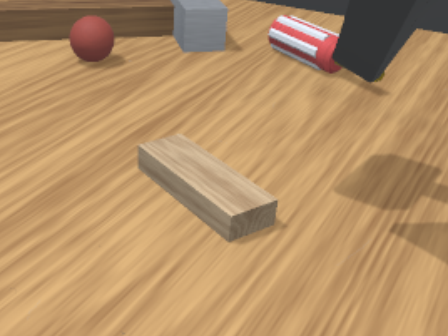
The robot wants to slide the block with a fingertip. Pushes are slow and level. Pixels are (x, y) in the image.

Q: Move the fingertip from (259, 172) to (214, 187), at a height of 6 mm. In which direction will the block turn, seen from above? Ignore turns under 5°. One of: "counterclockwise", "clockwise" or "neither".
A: clockwise
